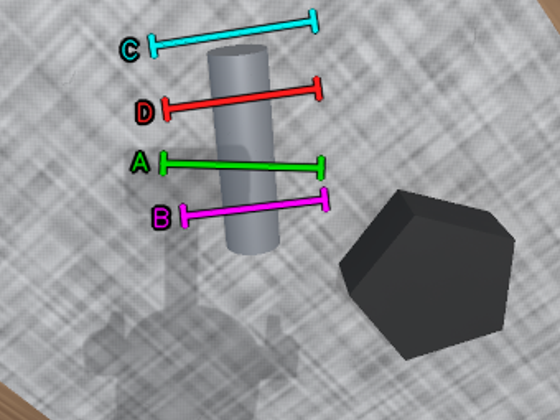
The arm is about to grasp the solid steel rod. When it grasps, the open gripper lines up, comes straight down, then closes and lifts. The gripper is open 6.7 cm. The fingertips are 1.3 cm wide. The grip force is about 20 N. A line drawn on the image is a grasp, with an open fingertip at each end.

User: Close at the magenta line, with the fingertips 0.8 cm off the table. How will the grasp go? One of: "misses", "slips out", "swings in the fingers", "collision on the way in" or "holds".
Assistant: holds
